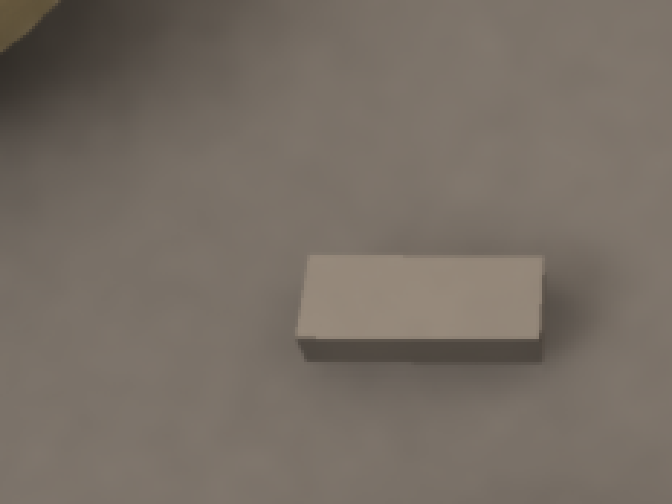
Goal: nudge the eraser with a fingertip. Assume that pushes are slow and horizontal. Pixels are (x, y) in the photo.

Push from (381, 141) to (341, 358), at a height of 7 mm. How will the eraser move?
It slides, and turns counterclockwise by about 50° (seen from above).

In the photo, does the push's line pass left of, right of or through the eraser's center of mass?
Left of it

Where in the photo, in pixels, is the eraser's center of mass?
(425, 309)
